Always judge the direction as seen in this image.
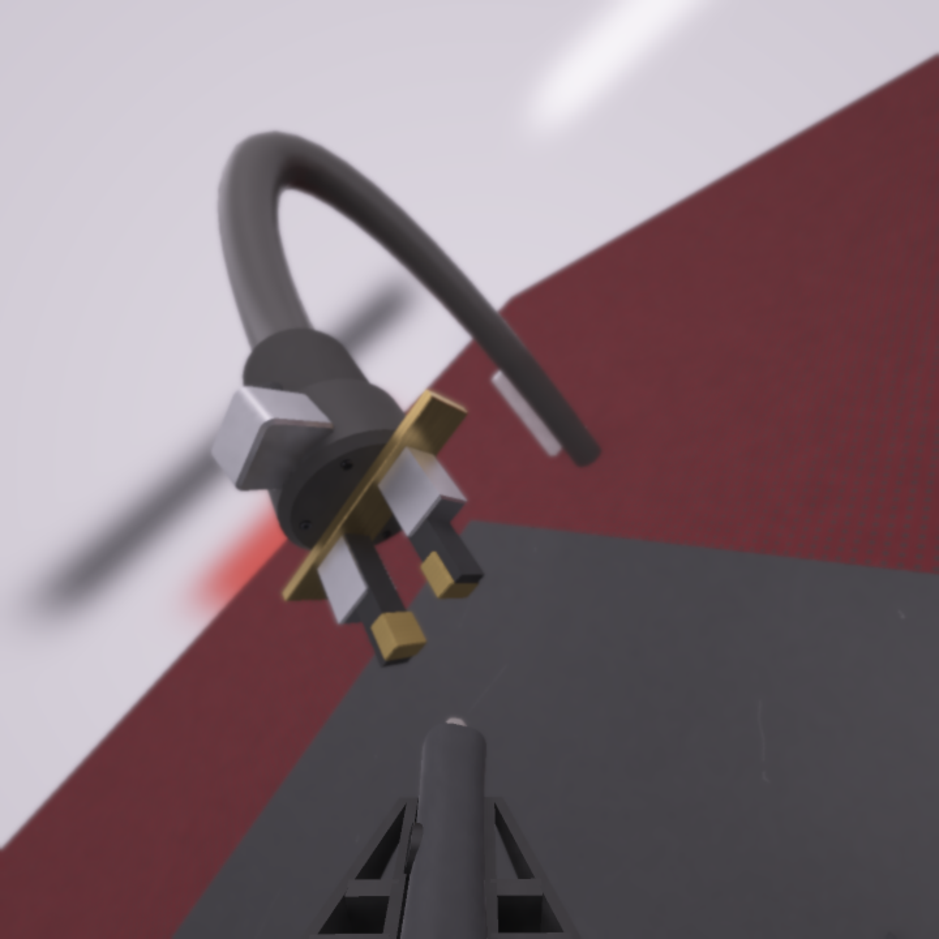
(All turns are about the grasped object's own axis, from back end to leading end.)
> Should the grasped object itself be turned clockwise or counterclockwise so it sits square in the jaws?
Counterclockwise
